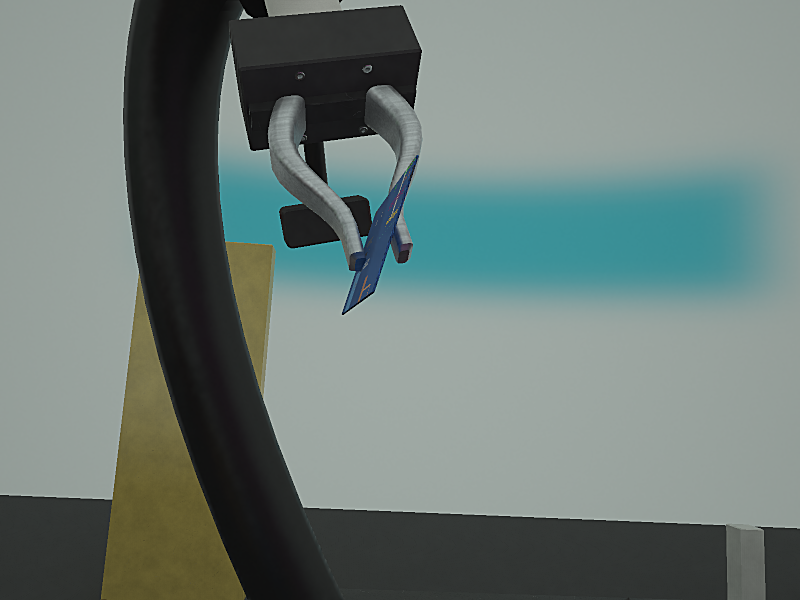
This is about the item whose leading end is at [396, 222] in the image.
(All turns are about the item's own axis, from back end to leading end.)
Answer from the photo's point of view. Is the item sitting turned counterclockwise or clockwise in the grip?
clockwise

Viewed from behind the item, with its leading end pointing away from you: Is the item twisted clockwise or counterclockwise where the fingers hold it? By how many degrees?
counterclockwise, 30 deg

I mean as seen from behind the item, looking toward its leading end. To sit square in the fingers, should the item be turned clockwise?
yes
